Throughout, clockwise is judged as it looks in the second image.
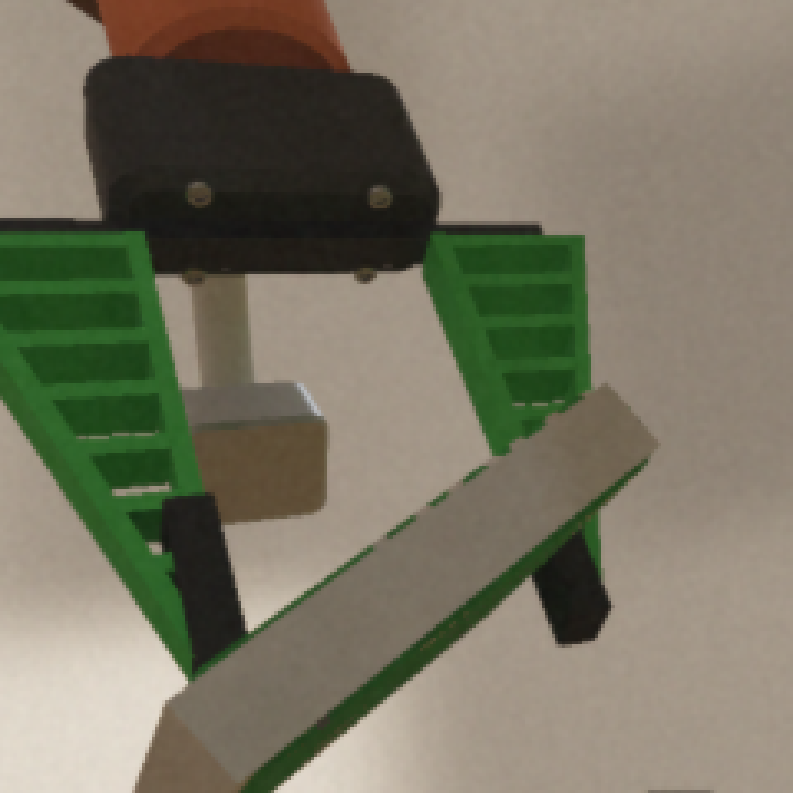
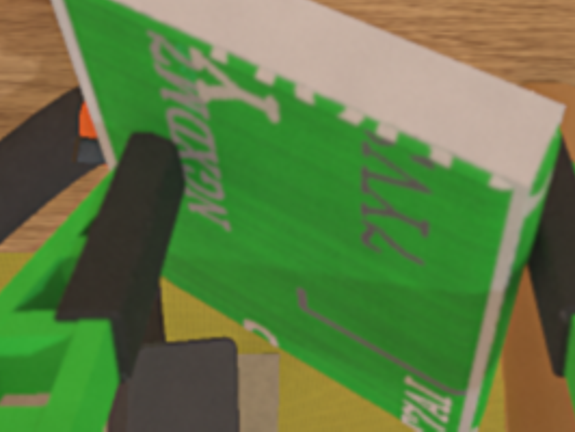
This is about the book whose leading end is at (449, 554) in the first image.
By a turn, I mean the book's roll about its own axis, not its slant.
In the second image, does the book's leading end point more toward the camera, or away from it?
away
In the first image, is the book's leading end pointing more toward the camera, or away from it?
toward
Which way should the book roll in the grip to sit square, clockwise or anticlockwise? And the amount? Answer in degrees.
29 degrees anticlockwise
